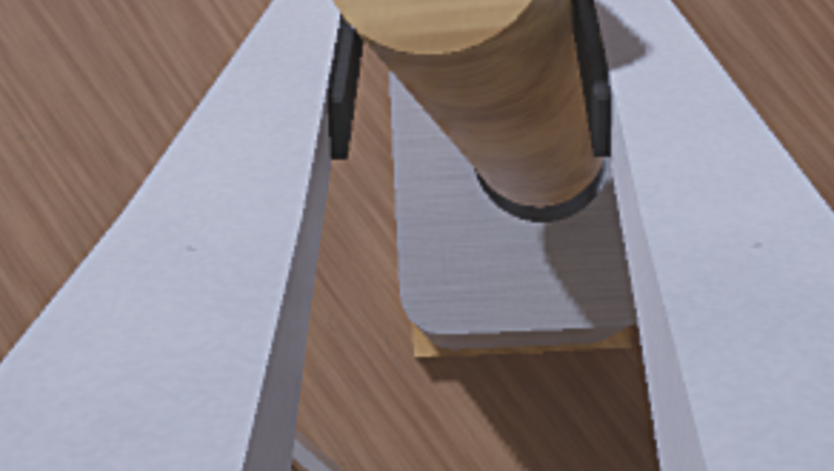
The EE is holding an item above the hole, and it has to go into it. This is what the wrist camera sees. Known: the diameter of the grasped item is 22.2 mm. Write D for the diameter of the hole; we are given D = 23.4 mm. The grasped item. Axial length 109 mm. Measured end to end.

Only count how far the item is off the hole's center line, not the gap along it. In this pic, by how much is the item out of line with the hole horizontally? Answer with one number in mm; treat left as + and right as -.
+0.9 mm
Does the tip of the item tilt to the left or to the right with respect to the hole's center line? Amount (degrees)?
right, 7°
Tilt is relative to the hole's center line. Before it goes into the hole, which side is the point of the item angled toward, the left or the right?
It's angled toward the right.
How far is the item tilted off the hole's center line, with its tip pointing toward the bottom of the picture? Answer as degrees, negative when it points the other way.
0
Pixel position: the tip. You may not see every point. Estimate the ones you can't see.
[538, 137]
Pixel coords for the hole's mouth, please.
[540, 153]
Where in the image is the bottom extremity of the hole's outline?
[543, 222]
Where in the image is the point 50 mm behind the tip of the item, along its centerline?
[503, 72]
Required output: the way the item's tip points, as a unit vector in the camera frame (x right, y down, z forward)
[0.20, 0.29, 0.93]
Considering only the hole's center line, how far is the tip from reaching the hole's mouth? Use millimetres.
Hard to tell from nearly end-on: probably 7 to 34 mm. A look from the side would settle it.
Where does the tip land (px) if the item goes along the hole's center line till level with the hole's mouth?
[535, 150]
